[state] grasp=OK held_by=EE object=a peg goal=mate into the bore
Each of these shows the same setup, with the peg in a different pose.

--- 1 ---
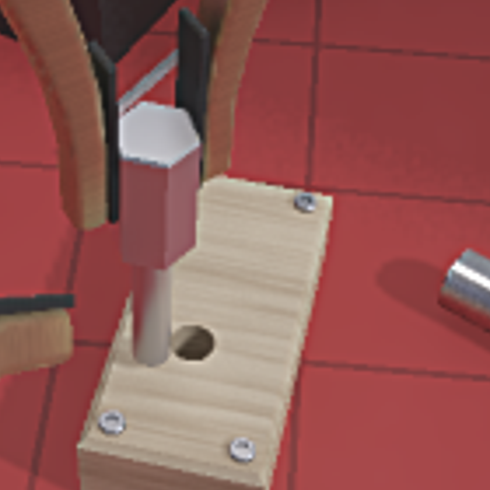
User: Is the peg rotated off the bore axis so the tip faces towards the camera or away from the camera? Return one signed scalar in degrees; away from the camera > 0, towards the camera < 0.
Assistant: 2
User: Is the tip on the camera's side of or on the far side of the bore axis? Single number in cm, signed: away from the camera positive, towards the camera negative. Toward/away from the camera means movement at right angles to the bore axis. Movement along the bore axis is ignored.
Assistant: -0.53
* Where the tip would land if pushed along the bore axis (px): x=150, y=363

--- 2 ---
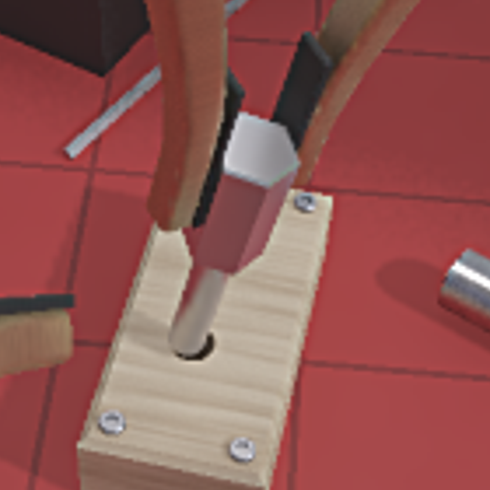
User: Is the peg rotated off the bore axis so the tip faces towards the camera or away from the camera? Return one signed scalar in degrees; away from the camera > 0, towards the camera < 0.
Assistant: 6
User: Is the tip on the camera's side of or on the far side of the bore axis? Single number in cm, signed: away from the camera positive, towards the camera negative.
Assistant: -0.15
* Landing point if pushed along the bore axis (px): x=185, y=348

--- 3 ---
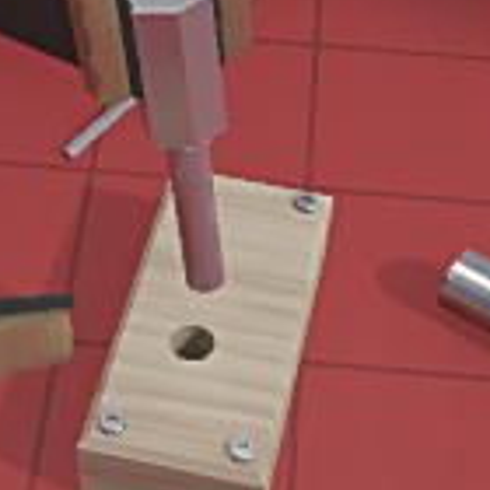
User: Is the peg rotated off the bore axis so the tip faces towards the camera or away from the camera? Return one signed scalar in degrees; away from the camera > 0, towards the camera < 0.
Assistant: -11
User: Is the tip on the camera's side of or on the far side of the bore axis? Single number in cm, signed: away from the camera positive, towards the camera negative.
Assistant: 0.13
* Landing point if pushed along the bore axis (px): x=203, y=338

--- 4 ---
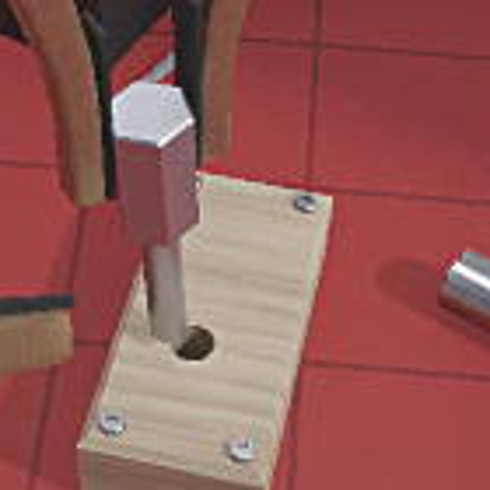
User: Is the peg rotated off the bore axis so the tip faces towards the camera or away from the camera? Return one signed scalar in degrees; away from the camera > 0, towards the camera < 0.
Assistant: 3
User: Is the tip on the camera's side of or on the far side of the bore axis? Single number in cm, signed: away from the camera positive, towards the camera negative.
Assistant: 0.08
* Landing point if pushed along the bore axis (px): x=168, y=338

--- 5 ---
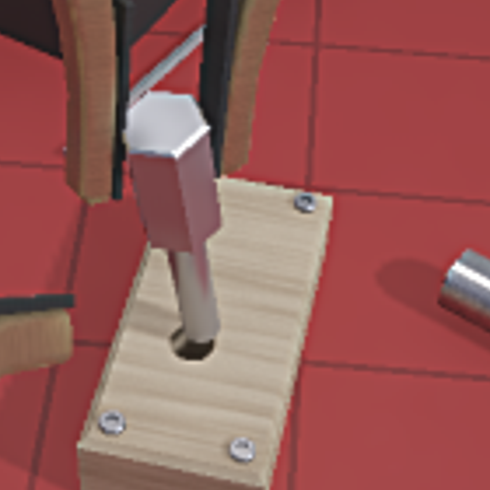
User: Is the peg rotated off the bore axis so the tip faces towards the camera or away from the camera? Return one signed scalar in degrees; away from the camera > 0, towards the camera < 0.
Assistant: 5
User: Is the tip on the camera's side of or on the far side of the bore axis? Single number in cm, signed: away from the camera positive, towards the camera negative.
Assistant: 0.12
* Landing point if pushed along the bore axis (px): x=202, y=338

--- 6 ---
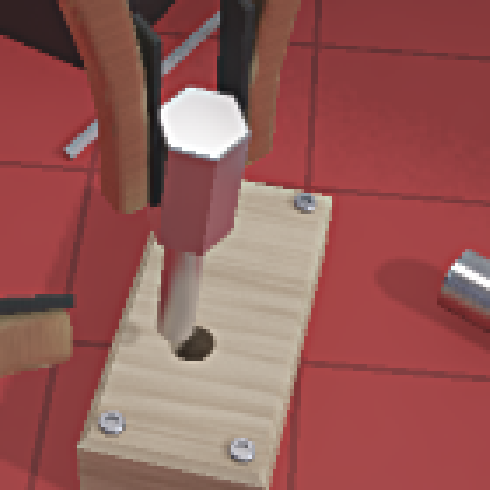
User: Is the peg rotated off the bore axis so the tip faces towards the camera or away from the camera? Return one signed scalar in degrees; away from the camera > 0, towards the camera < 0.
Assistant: 7
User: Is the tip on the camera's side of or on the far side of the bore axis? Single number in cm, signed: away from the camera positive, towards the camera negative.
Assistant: -0.32
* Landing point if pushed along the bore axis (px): x=174, y=355

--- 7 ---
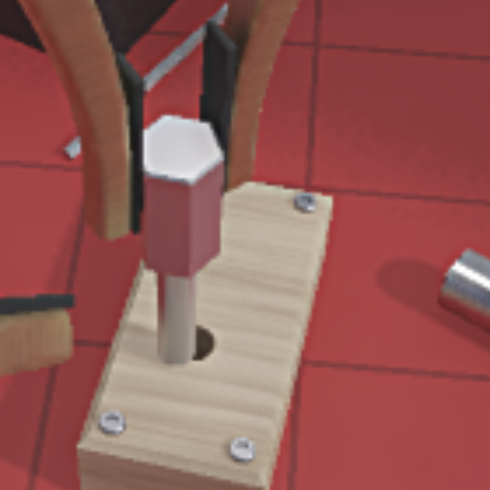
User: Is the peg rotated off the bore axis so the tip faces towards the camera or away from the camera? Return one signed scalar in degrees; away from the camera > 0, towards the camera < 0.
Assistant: 5
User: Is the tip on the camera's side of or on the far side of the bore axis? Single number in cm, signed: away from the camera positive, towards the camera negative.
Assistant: -0.34
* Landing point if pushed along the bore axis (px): x=176, y=355

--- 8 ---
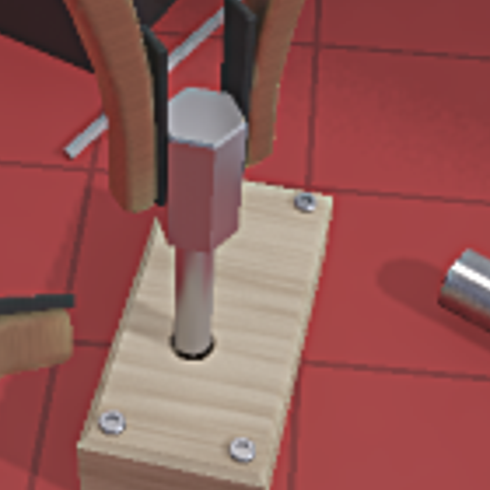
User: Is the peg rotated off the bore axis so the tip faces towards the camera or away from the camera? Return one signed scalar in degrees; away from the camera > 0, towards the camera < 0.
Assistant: 0
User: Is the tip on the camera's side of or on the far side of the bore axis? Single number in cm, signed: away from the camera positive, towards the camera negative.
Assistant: 0.00
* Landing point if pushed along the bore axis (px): x=192, y=342
